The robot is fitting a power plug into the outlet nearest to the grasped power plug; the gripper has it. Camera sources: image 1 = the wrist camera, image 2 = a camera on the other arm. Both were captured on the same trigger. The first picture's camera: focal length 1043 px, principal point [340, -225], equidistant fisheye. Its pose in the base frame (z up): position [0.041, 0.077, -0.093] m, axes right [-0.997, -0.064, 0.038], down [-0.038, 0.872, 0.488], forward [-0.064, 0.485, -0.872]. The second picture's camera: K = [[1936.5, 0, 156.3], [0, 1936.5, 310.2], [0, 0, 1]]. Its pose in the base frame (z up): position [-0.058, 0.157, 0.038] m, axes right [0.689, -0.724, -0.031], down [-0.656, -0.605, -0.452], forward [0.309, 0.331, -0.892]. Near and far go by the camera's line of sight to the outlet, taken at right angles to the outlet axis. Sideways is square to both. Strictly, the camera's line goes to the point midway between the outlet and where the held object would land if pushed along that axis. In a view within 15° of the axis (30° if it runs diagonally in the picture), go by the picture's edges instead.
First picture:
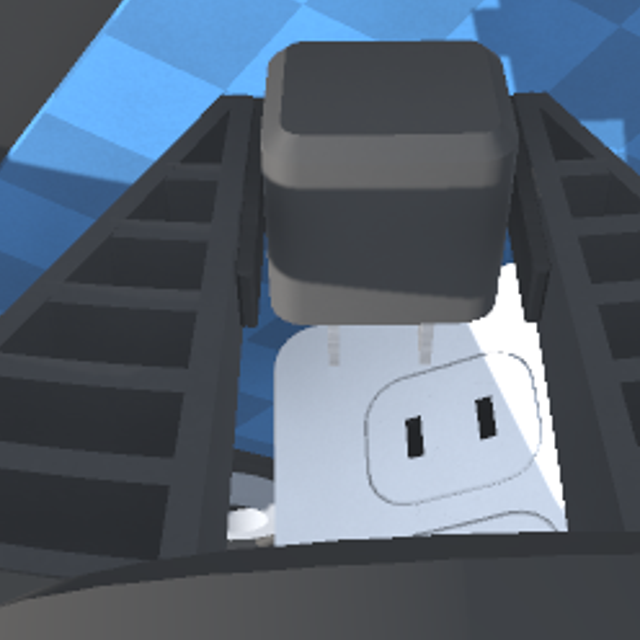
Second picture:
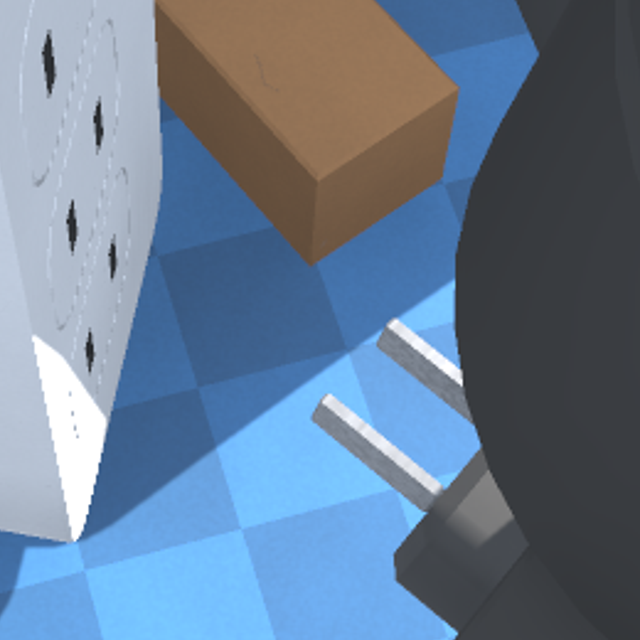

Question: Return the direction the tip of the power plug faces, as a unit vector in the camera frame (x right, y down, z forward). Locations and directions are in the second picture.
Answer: [-0.76, -0.63, 0.18]
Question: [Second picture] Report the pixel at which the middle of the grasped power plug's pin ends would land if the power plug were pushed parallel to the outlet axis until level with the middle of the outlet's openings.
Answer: [97, 323]
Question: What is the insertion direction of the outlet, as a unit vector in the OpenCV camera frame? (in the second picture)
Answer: [-0.98, -0.17, 0.12]
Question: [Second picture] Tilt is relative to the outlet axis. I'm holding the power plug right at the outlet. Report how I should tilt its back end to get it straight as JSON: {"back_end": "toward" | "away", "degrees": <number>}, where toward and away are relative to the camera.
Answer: {"back_end": "away", "degrees": 4.6}
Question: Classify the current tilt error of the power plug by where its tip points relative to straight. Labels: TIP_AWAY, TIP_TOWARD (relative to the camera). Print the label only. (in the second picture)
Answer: TIP_AWAY
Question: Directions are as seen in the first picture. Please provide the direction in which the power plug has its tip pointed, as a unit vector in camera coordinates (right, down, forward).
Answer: [0.00, 0.94, 0.35]
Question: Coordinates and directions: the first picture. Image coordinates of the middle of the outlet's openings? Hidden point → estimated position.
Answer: [450, 427]
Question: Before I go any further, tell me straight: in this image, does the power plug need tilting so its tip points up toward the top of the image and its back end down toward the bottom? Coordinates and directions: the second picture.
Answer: No
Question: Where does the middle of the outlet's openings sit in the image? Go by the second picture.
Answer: [101, 304]
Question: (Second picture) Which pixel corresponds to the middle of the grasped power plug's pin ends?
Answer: [351, 367]
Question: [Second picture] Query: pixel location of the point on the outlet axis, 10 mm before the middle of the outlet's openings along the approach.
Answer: [183, 319]
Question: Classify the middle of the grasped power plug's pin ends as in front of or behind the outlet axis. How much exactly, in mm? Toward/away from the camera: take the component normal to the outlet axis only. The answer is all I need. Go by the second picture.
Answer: In front, 0.7 mm
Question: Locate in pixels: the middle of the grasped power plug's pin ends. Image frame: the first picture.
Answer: [378, 351]
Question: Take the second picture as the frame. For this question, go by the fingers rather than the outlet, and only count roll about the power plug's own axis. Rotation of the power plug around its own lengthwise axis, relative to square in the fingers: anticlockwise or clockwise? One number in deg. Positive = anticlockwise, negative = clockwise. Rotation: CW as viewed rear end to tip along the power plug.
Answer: 0.0
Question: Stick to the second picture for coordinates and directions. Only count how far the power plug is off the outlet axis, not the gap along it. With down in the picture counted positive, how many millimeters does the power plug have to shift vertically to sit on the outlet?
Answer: -2.3 mm
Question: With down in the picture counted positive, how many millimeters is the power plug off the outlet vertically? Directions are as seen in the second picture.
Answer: 2.3 mm
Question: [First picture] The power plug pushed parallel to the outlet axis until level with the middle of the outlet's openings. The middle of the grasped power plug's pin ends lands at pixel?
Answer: [462, 422]
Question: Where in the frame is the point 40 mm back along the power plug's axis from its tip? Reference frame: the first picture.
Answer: [386, 147]
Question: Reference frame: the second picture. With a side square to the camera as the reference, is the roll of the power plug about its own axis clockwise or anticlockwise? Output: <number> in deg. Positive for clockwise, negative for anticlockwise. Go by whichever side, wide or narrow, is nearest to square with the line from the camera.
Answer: 24.0
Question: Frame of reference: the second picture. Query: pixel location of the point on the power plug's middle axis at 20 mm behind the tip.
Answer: [485, 476]
